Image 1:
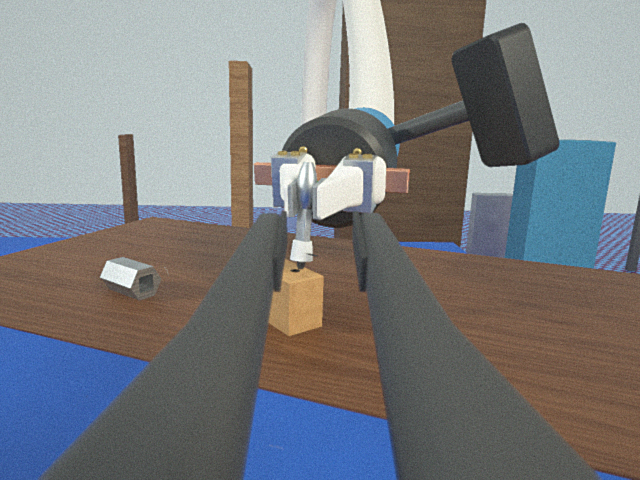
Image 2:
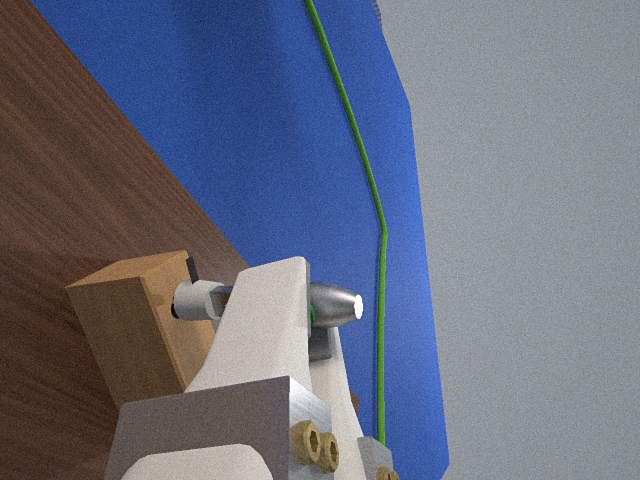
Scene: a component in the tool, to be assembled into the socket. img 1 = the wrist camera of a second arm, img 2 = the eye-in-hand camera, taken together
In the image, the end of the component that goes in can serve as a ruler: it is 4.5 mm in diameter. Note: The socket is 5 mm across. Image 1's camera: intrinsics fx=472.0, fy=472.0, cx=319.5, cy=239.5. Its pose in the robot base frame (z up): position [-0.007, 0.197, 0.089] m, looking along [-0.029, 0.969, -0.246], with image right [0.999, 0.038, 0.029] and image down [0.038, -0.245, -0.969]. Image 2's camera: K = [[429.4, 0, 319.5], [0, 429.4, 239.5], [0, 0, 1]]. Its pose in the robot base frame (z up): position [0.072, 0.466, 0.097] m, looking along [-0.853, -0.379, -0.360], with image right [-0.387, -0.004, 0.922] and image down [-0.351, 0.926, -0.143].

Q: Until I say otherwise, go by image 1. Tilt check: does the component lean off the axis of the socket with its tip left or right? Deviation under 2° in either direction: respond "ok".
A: left
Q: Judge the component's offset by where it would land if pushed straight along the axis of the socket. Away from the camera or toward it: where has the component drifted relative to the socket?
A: Toward it
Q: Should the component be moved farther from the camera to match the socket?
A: Yes
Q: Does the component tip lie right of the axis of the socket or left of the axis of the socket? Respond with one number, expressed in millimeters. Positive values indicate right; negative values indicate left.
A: 2.9
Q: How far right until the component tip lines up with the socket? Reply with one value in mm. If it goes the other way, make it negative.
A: -2.9
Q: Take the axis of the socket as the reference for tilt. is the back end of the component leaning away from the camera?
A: yes
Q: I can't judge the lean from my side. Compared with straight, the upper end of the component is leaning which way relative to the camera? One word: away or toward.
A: away
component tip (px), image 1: (300, 269)
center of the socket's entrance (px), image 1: (295, 270)
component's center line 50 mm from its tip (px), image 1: (307, 174)
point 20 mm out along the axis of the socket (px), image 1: (295, 234)
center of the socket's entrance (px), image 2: (177, 309)
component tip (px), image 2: (176, 299)
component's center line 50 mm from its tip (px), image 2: (334, 305)
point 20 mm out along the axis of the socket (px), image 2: (235, 303)
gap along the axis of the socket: 1.8 mm
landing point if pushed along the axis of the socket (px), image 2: (171, 299)
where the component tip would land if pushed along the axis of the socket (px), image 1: (300, 272)
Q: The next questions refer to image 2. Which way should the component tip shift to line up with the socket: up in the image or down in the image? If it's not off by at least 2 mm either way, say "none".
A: down
